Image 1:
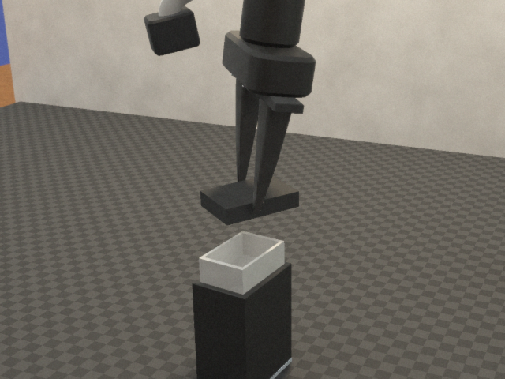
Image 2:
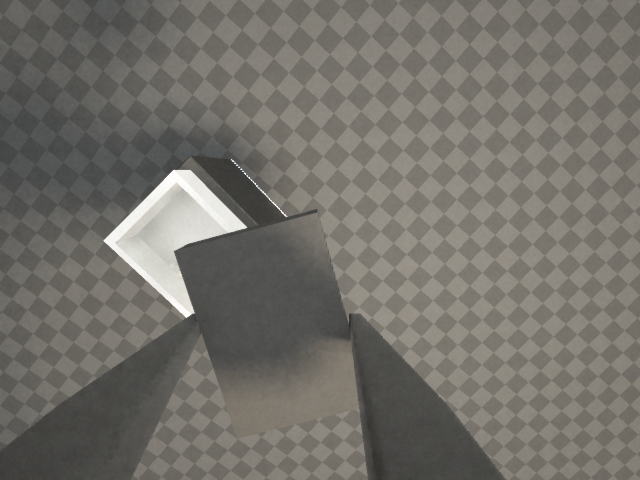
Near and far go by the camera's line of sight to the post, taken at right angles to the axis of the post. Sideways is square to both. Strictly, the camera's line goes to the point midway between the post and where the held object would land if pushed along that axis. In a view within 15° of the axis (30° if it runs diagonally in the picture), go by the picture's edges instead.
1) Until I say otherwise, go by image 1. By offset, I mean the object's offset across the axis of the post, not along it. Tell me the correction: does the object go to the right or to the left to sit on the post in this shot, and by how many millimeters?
To the left, 6 millimeters
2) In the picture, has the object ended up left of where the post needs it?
No
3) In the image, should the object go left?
Yes
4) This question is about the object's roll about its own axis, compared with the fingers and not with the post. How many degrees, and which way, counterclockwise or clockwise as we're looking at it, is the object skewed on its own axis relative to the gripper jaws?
15 degrees counterclockwise
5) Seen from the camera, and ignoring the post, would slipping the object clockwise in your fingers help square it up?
Yes
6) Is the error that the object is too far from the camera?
Yes
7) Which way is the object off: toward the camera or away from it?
Away from the camera, 33 mm.
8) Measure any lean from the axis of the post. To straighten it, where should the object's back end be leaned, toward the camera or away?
It should be leaned away from the camera.
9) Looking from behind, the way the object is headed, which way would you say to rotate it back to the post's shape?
Counterclockwise.
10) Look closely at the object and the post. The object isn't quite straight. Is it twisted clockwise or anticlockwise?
clockwise
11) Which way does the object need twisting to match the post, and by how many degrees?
Counterclockwise, 28°
